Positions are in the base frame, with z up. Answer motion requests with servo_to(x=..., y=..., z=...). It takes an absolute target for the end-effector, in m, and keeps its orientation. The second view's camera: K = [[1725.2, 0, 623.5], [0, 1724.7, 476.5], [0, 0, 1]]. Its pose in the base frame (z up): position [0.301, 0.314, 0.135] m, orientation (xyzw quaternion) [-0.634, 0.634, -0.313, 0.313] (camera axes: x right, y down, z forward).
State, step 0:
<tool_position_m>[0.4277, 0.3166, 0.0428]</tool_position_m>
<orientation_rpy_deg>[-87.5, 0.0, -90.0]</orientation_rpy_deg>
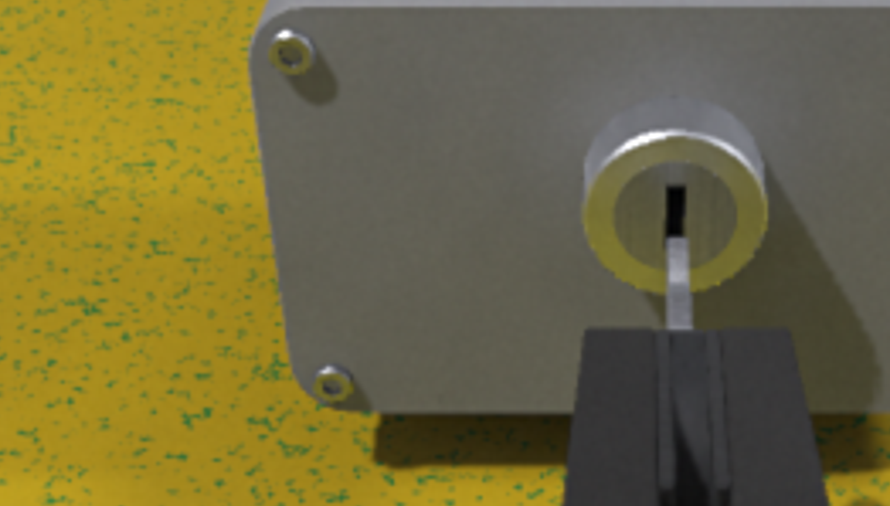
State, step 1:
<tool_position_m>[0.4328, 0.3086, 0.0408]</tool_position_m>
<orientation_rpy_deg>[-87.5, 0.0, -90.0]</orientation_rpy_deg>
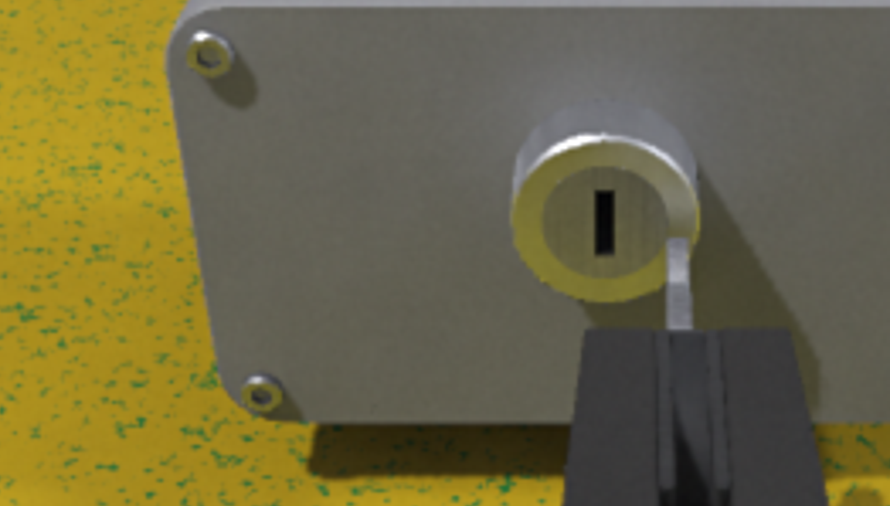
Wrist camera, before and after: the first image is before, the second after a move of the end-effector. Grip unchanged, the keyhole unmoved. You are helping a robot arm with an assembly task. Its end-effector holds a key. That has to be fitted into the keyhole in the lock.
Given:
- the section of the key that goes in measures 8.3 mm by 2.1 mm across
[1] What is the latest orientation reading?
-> [-87.5, 0.0, -90.0]
